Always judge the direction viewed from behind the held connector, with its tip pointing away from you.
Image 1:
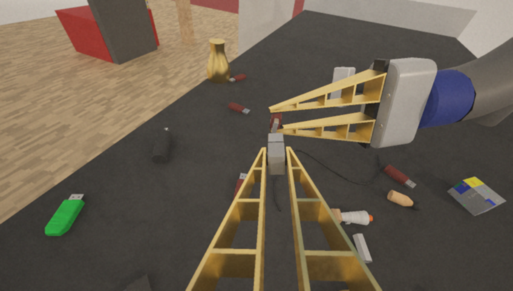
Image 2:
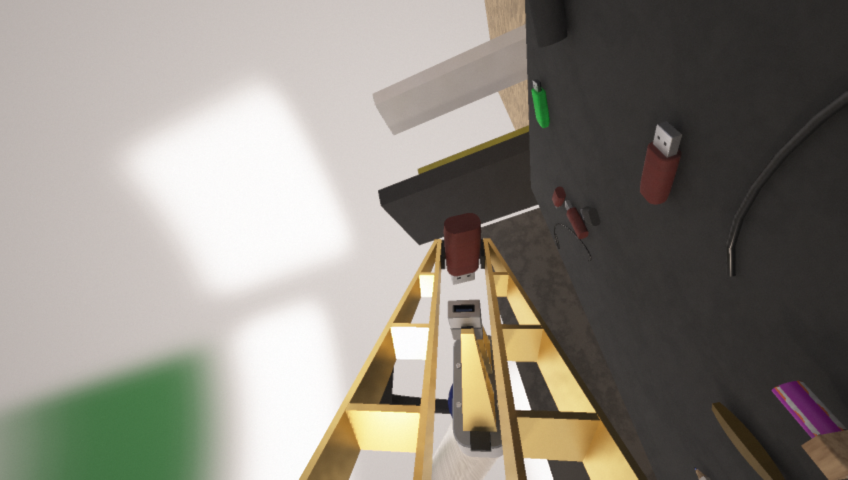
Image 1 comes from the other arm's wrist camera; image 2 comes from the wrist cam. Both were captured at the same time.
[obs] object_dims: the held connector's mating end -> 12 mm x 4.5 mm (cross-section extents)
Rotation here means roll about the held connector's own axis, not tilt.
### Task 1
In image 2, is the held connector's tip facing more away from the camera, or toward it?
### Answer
away
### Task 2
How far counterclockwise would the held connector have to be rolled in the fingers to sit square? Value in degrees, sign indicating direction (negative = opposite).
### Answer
-15
